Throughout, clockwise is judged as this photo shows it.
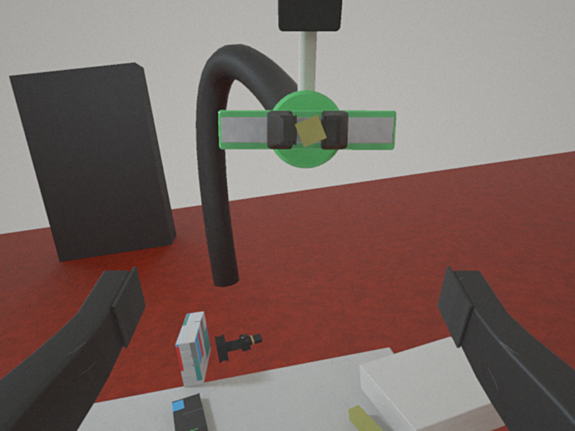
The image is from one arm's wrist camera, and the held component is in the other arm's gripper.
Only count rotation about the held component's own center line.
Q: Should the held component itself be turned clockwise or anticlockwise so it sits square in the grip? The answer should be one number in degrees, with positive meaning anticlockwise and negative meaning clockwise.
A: -23
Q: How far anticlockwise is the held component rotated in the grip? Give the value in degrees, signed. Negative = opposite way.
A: 23
